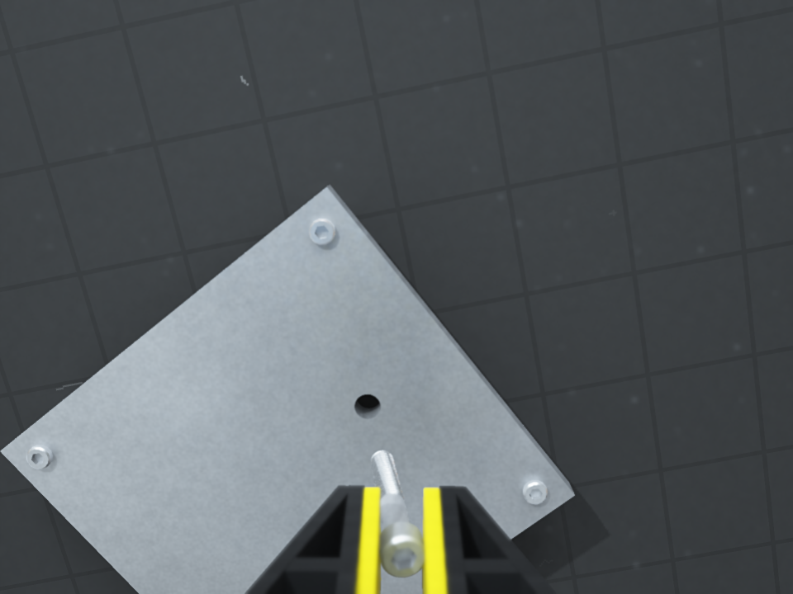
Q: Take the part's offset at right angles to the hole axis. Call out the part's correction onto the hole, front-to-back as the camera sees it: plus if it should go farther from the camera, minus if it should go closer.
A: -4.3 mm

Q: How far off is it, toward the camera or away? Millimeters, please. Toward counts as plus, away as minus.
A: -4.3 mm

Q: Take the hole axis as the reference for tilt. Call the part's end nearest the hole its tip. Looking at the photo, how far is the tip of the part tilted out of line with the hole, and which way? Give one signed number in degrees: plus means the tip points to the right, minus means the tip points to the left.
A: -7°

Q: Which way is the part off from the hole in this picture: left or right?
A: right
